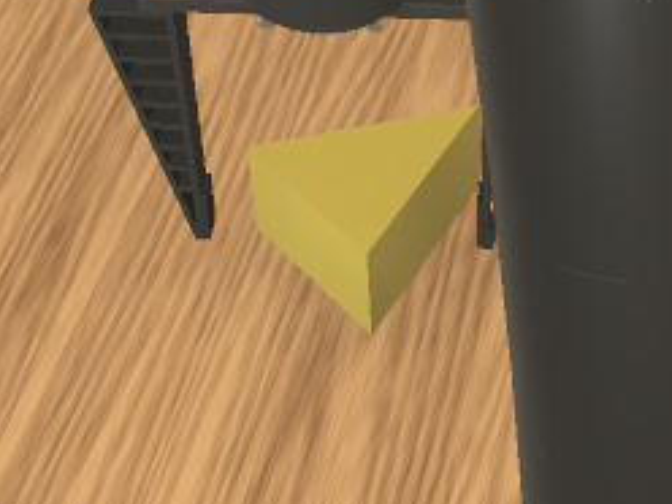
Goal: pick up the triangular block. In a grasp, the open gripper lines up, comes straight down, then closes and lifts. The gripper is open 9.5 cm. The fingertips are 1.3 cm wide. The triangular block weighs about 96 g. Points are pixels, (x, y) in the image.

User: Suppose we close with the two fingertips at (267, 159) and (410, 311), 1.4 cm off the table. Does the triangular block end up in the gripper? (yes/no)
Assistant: yes
